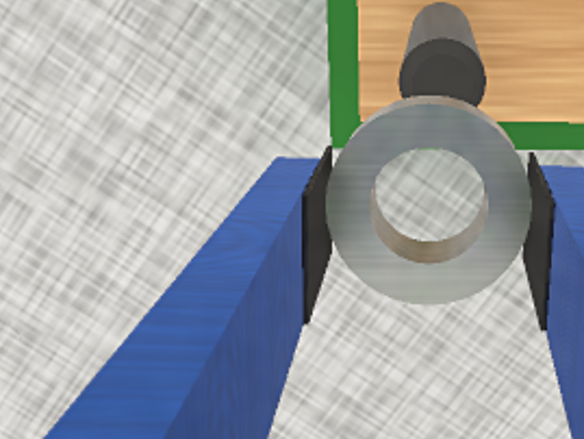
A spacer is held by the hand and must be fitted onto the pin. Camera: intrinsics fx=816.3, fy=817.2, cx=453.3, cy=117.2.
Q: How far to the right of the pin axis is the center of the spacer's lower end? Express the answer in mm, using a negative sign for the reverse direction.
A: -2

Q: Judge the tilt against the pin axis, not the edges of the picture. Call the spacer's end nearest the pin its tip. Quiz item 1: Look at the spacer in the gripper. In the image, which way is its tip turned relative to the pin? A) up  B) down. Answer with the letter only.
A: B

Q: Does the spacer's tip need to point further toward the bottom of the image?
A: No

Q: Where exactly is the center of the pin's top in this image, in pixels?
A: (442, 84)

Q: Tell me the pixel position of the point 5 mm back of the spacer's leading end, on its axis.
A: (429, 198)

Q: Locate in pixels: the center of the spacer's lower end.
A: (429, 188)

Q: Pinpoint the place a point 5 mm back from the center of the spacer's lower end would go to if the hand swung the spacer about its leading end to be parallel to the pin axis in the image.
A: (429, 201)

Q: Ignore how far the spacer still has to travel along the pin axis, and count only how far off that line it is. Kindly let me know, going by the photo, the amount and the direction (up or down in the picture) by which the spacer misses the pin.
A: Down, 11 mm

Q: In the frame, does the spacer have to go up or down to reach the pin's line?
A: It has to go up in the frame.

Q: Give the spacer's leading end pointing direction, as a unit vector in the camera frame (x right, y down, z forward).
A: [-0.01, -0.14, 0.99]

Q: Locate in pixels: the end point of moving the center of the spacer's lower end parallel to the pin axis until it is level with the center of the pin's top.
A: (430, 160)
